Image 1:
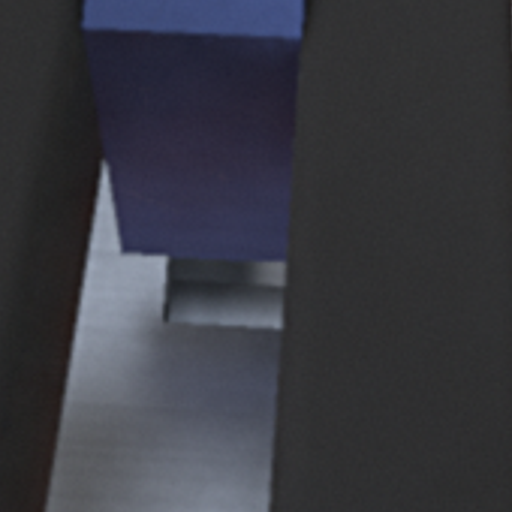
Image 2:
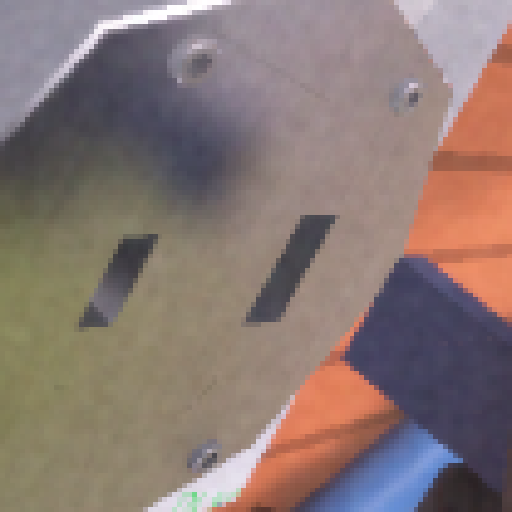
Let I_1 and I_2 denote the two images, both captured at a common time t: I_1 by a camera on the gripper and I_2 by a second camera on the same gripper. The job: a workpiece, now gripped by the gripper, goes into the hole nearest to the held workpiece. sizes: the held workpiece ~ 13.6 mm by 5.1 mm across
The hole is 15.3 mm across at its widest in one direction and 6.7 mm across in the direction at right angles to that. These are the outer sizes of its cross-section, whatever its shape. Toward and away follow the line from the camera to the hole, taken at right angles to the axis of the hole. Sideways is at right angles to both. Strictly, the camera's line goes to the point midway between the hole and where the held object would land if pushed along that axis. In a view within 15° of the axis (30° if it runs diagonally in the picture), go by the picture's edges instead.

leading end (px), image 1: (210, 228)
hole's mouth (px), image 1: (257, 287)
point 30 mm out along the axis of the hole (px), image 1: (253, 142)
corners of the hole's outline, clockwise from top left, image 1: (167, 245), (352, 254), (348, 331), (161, 321)
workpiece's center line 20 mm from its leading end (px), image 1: (203, 124)
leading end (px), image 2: (382, 306)
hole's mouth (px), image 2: (290, 269)
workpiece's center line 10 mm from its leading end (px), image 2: (447, 360)
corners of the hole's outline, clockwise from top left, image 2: (302, 214), (338, 214), (279, 320), (241, 325)
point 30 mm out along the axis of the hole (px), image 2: (482, 429)
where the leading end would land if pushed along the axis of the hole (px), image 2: (305, 244)
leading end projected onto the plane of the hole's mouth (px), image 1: (215, 282)
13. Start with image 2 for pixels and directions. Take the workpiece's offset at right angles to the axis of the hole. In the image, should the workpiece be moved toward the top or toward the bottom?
Bottom
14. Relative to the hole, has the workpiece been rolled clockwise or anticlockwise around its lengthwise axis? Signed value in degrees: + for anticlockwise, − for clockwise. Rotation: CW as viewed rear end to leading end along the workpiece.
0
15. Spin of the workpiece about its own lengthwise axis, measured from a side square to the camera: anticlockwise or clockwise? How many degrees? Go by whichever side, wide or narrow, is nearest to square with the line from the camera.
24 degrees anticlockwise
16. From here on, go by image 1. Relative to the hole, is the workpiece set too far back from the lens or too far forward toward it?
Too far back from the lens, 1 mm.
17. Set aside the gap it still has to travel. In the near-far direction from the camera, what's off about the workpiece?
It's too far from the camera.
